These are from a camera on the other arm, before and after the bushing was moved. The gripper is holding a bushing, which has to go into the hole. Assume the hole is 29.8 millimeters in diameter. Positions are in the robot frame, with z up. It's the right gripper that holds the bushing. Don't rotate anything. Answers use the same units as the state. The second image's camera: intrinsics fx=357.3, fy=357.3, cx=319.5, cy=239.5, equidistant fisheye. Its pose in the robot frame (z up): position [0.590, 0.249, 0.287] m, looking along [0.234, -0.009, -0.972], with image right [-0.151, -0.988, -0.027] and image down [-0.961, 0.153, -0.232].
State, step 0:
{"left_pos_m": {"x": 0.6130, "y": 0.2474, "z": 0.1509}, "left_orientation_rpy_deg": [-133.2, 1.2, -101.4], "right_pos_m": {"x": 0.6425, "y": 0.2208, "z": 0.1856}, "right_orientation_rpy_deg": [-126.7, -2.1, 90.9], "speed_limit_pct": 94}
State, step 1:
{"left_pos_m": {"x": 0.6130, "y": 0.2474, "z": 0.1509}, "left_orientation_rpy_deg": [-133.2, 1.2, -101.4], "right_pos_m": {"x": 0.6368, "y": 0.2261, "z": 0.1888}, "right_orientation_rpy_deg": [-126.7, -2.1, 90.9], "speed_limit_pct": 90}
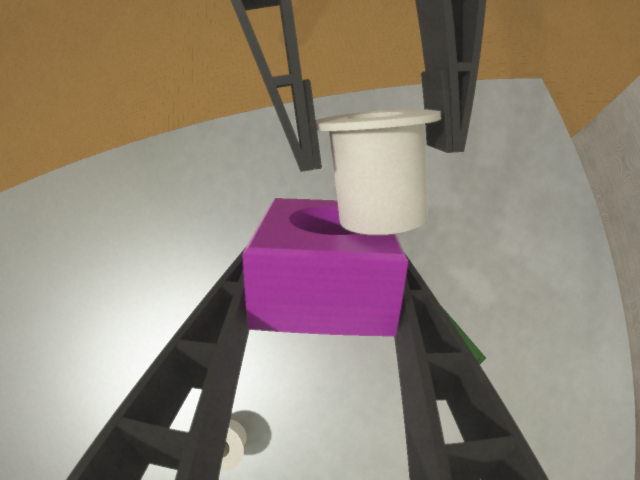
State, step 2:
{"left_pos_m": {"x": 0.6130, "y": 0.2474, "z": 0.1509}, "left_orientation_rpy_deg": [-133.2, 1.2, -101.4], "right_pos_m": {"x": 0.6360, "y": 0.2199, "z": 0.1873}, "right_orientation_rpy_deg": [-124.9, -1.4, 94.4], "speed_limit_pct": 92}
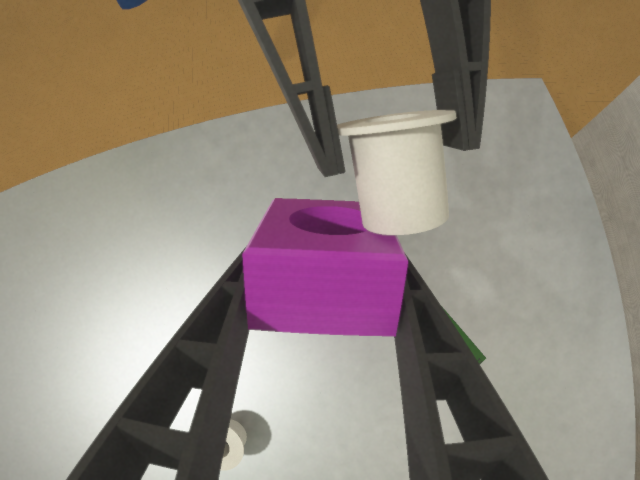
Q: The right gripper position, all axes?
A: {"x": 0.6360, "y": 0.2199, "z": 0.1873}
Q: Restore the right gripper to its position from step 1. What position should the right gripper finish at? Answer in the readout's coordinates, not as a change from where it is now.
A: {"x": 0.6368, "y": 0.2261, "z": 0.1888}
